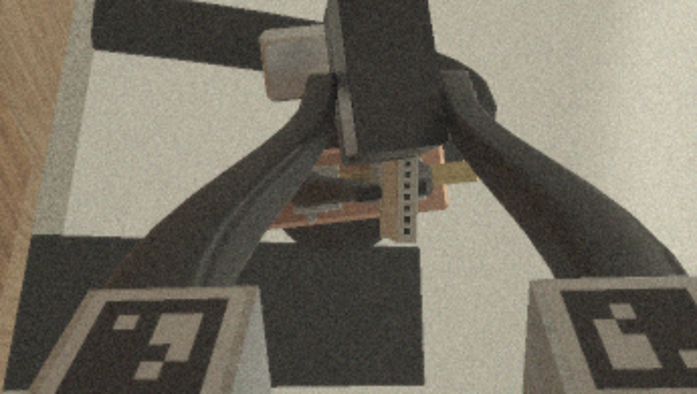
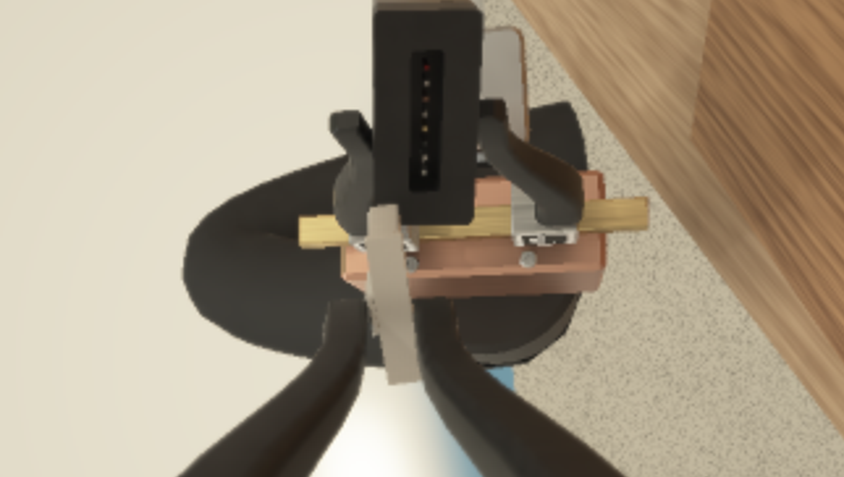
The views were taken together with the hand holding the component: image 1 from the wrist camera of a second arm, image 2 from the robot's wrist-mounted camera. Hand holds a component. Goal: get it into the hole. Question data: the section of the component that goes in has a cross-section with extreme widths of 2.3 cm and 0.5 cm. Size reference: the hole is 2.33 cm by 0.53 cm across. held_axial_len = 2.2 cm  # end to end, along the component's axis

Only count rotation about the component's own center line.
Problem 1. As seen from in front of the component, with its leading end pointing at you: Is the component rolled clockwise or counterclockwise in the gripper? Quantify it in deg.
7° clockwise

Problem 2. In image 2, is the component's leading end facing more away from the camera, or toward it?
away
